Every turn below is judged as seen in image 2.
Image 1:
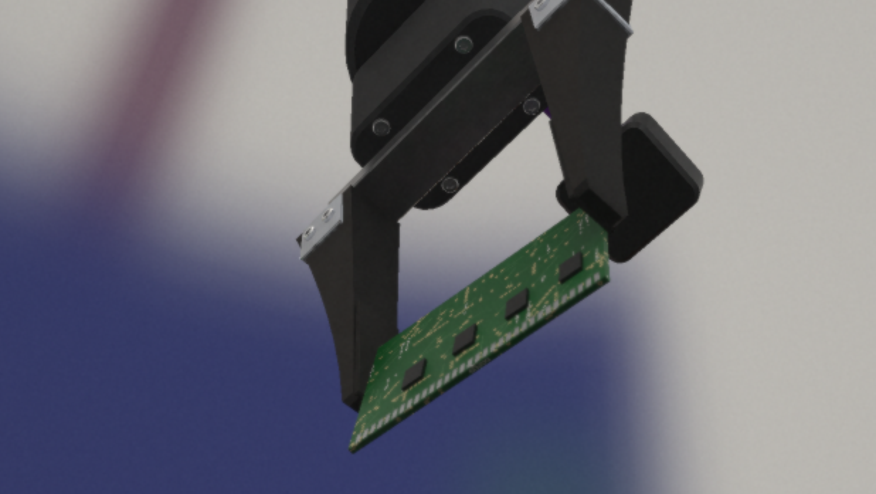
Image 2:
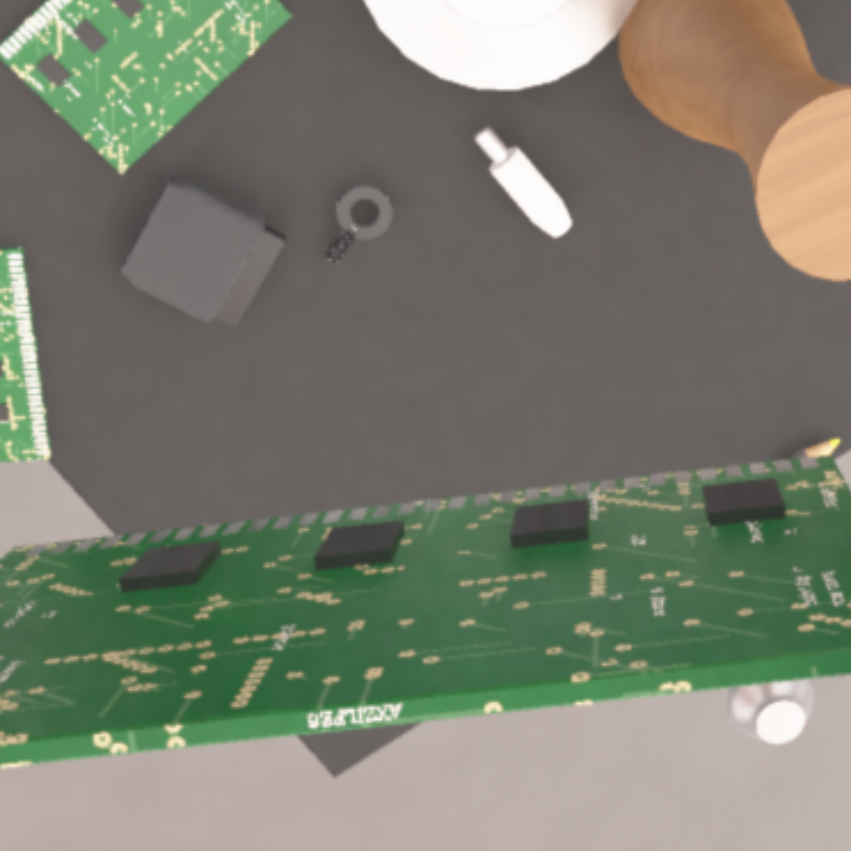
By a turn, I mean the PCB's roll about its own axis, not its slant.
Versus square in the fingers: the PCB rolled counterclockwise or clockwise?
Counterclockwise

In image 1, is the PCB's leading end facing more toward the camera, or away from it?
Toward
